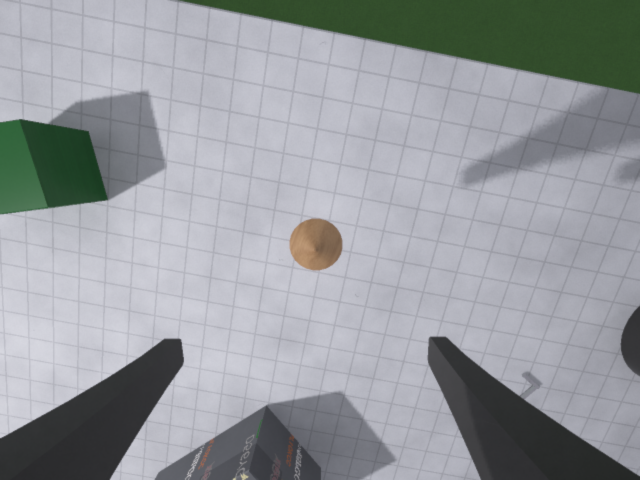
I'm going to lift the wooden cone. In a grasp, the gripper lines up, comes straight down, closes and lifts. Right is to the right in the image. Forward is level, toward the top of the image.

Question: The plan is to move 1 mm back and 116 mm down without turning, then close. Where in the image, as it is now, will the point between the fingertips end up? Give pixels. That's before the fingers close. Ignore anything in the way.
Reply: (316, 262)

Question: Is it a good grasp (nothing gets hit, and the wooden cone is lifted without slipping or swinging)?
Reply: No

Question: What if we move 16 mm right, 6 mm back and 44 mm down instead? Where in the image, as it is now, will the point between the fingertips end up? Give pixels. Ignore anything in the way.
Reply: (340, 311)

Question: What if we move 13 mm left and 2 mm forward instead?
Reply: (268, 343)

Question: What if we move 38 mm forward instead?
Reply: (302, 252)

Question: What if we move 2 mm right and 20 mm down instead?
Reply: (312, 323)
